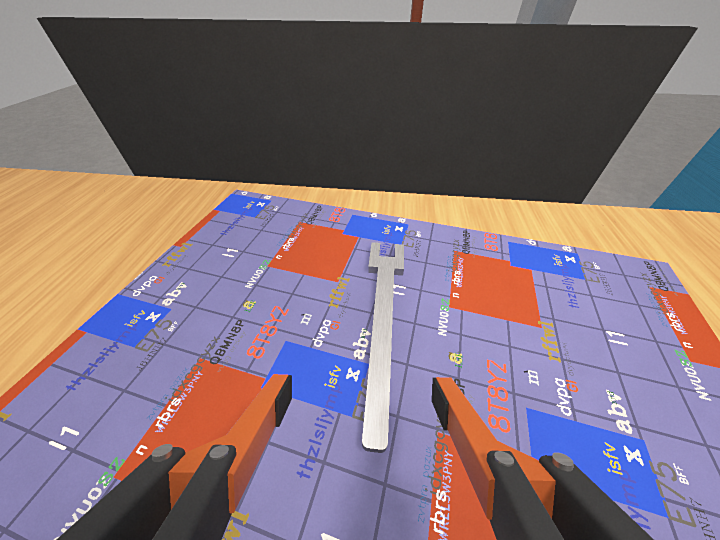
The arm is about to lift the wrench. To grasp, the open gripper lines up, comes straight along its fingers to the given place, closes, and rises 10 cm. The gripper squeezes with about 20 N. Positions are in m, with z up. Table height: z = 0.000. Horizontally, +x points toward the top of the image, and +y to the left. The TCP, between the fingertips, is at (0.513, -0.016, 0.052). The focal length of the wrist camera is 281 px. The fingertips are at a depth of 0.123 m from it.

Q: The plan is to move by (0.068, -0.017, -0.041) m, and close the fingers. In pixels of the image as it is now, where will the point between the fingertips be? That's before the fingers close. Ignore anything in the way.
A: (385, 313)

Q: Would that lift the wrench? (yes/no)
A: yes

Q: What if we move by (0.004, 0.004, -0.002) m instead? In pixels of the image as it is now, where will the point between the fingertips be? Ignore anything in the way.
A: (353, 380)

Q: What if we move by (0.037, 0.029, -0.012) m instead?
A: (308, 329)
